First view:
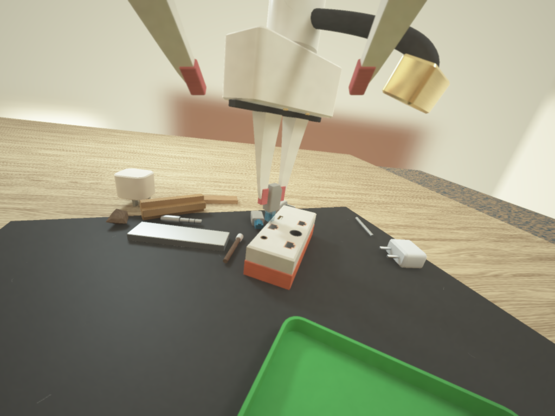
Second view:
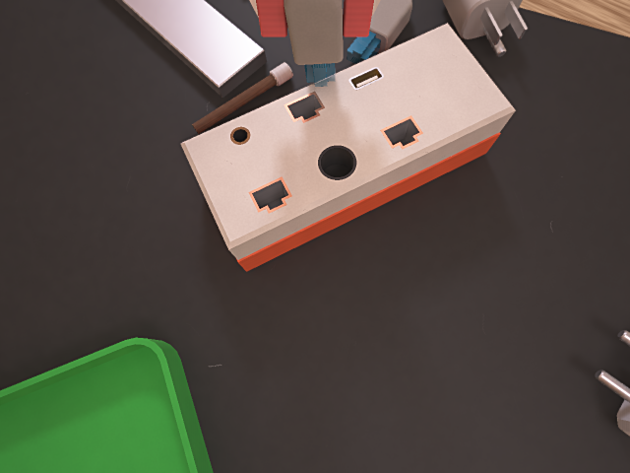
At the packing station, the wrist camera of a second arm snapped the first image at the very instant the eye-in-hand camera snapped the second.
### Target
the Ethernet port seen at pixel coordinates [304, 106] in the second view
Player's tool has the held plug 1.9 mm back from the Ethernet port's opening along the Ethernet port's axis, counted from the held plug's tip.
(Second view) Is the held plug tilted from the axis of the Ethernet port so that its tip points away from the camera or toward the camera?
Away
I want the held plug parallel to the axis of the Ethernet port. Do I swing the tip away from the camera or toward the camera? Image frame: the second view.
Toward
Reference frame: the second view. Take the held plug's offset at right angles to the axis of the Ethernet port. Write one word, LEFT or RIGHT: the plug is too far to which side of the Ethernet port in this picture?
RIGHT
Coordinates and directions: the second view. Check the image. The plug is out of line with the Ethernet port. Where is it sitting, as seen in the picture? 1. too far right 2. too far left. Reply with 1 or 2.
1
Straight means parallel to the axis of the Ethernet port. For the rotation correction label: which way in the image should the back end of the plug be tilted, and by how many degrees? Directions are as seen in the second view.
Right, 2.4°
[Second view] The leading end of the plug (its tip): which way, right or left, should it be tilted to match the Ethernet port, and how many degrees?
Left, 2.4°
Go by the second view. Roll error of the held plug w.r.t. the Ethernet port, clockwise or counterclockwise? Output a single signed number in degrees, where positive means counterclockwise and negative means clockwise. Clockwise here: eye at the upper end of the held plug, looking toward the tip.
-26.7
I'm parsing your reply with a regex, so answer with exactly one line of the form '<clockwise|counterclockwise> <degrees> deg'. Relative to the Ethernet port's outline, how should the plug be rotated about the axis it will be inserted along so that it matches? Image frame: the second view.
counterclockwise 26.7 deg
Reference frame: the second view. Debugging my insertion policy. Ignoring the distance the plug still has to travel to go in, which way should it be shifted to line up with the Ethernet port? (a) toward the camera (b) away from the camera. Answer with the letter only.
a
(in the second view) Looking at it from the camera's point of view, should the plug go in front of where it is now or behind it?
front
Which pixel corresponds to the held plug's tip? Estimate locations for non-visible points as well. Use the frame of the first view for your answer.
[269, 219]
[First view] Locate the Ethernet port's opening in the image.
[272, 226]
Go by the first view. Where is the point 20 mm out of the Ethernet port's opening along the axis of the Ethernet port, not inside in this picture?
[274, 211]
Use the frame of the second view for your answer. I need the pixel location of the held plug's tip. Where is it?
[321, 75]
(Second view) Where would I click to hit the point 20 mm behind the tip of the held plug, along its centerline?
[317, 40]
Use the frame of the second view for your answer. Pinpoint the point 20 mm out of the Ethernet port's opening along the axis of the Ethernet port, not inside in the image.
[300, 72]
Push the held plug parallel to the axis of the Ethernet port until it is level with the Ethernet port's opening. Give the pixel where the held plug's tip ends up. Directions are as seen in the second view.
[321, 78]
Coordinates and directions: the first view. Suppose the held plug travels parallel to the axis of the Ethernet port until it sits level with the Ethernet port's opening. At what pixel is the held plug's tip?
[269, 220]
